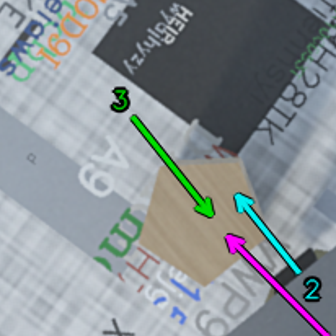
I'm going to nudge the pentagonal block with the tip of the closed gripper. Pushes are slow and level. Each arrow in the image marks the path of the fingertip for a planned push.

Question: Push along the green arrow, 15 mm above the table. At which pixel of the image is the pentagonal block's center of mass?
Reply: (206, 210)

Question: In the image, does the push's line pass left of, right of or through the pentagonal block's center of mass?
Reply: Through it

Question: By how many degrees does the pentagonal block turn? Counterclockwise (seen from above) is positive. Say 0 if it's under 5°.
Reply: 0
